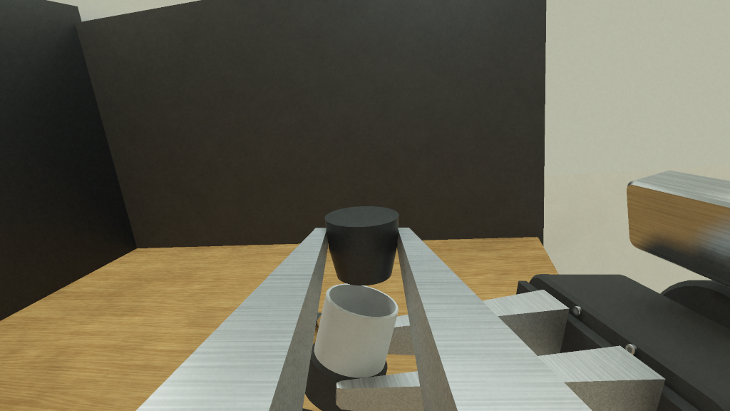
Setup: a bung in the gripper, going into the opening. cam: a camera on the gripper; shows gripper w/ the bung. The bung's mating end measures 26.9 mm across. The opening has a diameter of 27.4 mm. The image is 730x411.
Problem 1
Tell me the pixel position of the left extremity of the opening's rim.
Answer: (329, 291)
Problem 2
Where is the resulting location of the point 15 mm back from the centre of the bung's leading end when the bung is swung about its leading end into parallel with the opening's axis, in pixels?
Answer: (372, 238)
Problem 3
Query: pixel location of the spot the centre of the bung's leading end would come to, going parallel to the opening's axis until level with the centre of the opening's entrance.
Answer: (358, 297)
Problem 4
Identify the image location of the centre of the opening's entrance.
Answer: (362, 299)
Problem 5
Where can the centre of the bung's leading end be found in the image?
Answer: (364, 273)
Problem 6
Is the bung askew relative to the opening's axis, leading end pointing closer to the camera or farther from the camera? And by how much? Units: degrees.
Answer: 4 deg farther
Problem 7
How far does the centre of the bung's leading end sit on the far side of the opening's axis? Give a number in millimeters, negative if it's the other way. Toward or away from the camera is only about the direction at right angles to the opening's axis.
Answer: 1.2
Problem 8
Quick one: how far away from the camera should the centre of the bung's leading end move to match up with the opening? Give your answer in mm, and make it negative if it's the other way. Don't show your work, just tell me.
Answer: -1.2
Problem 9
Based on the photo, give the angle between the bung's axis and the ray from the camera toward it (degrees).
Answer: 66
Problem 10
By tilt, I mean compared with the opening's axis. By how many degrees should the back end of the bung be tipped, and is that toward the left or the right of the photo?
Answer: 14°, toward the right.
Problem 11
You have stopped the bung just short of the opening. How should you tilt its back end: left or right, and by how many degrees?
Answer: Right, 14°
